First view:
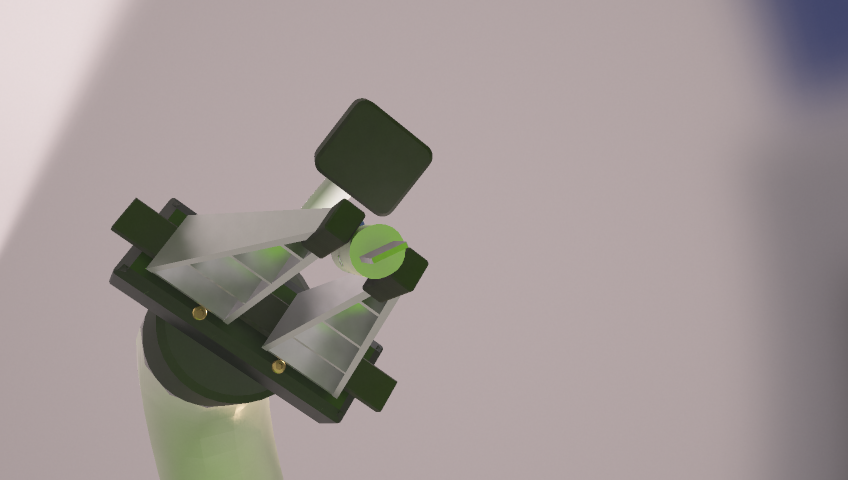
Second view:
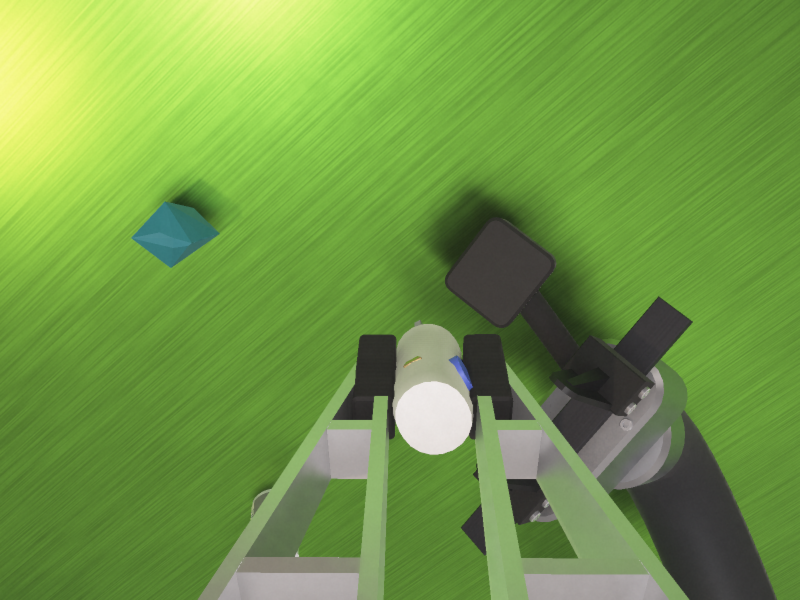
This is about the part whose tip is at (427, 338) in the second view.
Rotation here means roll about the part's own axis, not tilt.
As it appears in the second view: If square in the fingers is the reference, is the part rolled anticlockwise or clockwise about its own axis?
Anticlockwise

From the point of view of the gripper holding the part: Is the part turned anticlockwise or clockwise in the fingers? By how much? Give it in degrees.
Anticlockwise, 29.4°

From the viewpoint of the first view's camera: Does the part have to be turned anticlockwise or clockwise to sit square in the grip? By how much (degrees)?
Anticlockwise, 29.4°

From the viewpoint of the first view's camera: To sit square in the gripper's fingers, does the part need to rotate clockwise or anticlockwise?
Anticlockwise

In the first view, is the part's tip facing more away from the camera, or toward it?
Toward
